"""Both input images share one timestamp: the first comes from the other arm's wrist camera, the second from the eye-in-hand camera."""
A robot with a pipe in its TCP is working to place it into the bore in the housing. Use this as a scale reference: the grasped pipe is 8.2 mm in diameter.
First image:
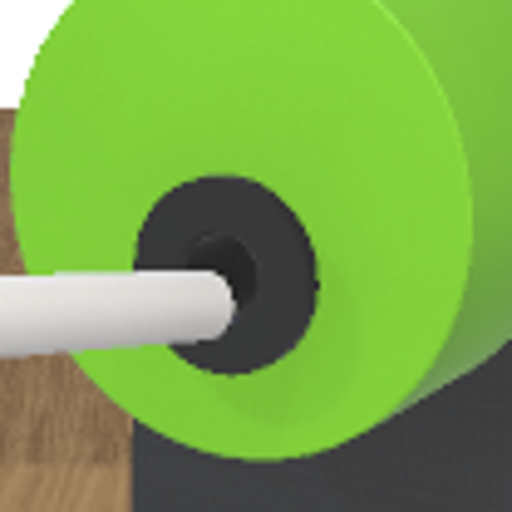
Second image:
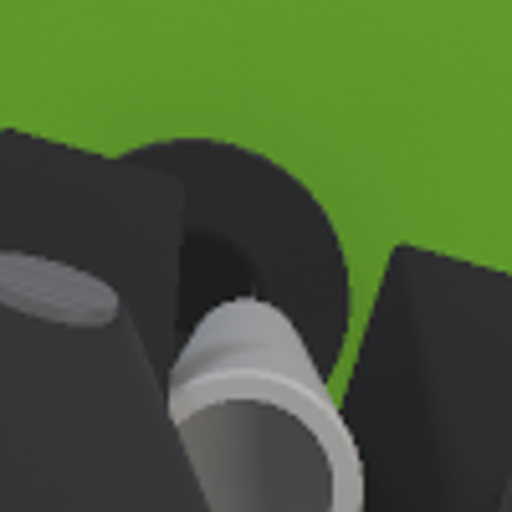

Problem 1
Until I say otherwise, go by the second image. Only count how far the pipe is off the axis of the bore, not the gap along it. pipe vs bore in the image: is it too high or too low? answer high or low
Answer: low
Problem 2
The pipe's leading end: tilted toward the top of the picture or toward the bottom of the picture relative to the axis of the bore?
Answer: Down
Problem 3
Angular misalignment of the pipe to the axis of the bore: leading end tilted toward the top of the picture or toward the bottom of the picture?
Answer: Down
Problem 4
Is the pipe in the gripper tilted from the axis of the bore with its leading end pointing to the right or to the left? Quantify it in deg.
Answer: 0°
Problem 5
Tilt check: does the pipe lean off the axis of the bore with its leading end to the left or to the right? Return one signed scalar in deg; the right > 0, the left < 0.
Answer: 0
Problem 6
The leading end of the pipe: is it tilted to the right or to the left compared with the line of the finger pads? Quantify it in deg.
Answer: Right, 5°
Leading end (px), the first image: [203, 305]
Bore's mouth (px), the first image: [218, 277]
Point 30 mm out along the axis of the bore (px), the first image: [80, 330]
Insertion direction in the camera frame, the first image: [0.47, -0.19, 0.86]
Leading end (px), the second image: [245, 355]
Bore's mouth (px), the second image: [190, 302]
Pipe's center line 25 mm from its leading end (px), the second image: [244, 371]
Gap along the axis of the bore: 11.3 mm
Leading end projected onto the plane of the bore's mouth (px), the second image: [244, 323]
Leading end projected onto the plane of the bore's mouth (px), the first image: [251, 286]
